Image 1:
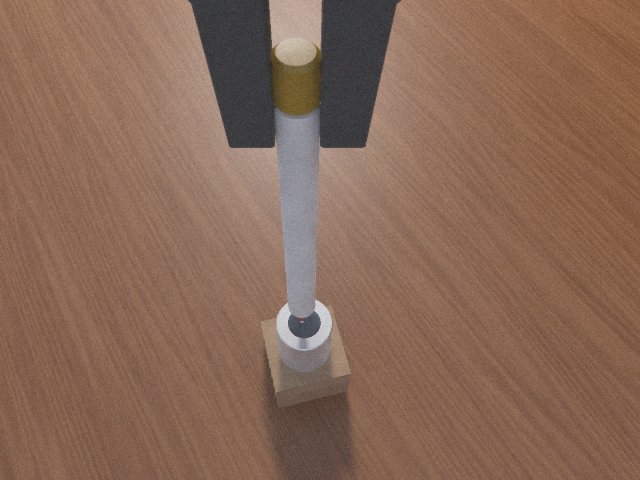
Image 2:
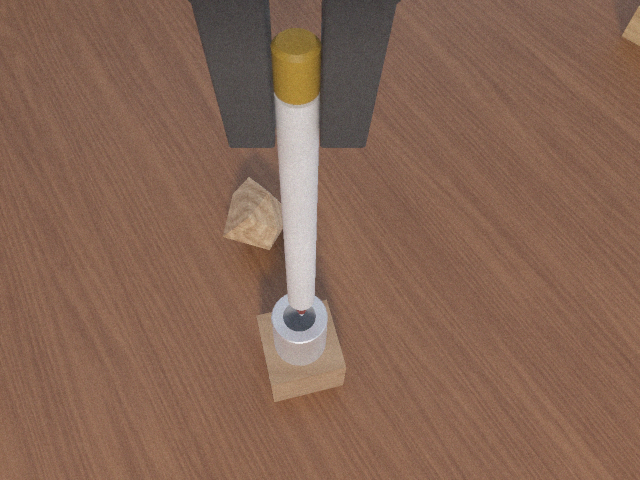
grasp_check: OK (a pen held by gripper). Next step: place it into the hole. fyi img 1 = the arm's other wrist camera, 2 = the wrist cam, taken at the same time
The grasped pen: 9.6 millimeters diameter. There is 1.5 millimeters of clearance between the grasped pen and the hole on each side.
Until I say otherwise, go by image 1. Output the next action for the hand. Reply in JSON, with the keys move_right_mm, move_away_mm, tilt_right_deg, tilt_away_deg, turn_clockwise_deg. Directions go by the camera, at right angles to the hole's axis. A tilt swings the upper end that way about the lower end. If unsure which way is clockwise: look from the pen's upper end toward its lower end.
{"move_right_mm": 0.8, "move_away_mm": 0.1, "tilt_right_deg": 0, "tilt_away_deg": 0, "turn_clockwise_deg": 0}
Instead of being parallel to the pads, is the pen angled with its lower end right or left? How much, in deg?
0°
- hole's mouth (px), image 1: [304, 322]
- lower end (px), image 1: [302, 321]
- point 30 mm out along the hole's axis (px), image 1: [303, 287]
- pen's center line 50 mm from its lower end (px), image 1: [300, 256]
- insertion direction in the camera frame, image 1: [-0.02, 0.52, 0.85]
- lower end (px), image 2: [301, 314]
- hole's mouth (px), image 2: [299, 316]
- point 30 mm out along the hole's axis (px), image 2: [298, 280]
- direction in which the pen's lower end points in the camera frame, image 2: [-0.02, 0.52, 0.85]
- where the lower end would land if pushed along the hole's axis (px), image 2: [301, 316]
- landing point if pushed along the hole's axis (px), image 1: [302, 323]
